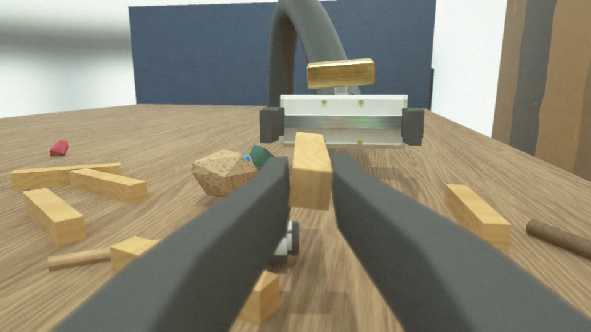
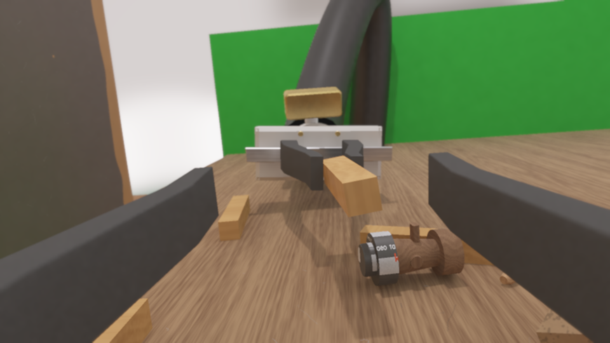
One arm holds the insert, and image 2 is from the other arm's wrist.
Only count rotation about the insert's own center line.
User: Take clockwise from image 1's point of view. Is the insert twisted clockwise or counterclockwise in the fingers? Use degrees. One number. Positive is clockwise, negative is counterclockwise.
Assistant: 10.5
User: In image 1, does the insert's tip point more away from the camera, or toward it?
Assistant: away
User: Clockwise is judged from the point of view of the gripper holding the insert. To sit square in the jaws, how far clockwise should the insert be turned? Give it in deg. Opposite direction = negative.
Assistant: -10.5
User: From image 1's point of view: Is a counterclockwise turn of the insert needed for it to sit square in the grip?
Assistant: yes
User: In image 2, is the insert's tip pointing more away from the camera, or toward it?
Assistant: toward
